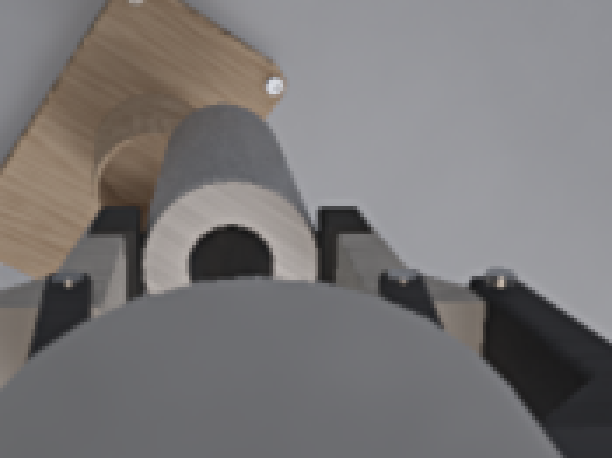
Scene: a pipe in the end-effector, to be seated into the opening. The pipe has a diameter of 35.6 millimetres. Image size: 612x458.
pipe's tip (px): (223, 161)
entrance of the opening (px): (158, 190)
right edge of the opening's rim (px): (217, 178)
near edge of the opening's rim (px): (146, 136)
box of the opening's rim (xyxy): [98, 135, 218, 242]
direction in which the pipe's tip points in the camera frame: [-0.05, -0.22, 0.97]
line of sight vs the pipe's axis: 12°
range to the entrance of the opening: 26.1 cm
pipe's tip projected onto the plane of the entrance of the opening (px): (220, 153)
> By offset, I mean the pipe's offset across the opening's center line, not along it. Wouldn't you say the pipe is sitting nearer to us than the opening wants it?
Yes
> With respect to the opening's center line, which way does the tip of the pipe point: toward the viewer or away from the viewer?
away
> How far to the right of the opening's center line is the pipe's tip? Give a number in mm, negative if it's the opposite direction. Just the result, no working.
21.3
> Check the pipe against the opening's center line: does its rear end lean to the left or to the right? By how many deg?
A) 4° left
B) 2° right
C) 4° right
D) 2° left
A
